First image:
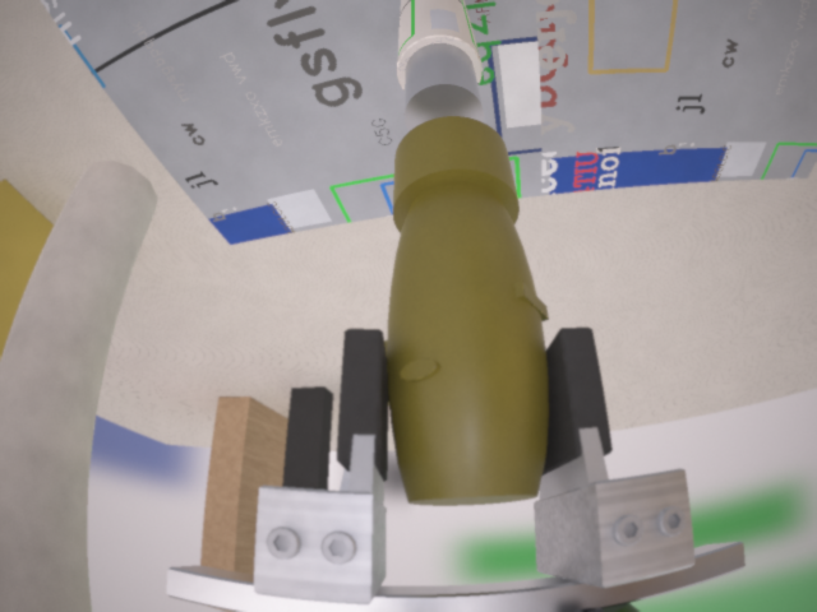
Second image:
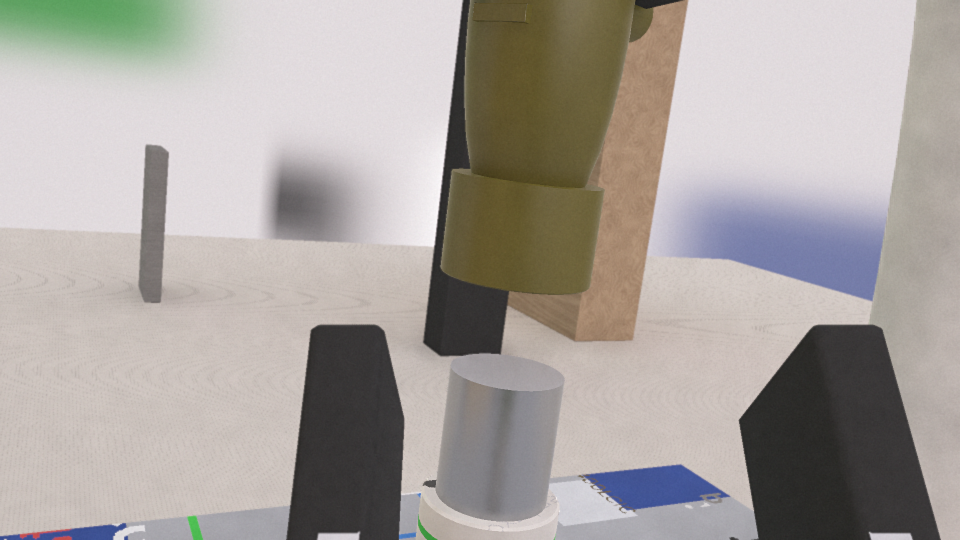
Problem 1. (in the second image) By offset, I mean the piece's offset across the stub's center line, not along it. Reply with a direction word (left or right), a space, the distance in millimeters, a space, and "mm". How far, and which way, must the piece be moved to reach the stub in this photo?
right 1.1 mm

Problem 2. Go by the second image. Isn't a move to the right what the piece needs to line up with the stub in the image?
Yes

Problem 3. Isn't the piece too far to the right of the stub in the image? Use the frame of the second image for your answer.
No
